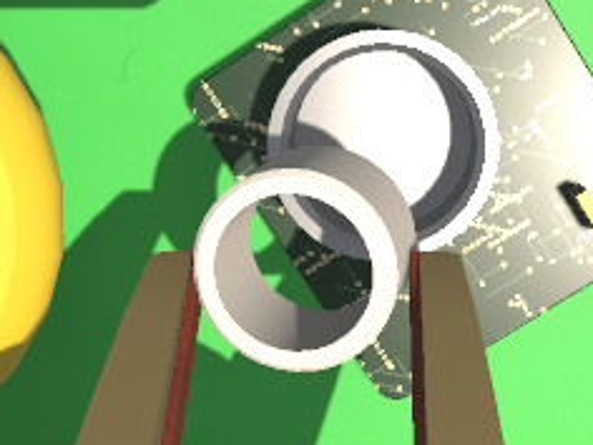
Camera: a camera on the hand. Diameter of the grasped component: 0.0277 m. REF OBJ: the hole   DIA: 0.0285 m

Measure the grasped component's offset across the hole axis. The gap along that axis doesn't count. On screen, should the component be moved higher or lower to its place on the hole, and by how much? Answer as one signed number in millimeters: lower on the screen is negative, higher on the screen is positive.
+12.6 mm
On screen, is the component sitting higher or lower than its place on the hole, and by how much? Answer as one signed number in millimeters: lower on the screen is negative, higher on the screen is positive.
-12.6 mm
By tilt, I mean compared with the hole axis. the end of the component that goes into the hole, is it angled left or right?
right
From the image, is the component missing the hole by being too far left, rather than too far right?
Yes
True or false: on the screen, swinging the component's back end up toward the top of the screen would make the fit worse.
False
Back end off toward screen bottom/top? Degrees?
Toward screen bottom, 4°
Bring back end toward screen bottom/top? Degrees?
Toward screen top, 4°
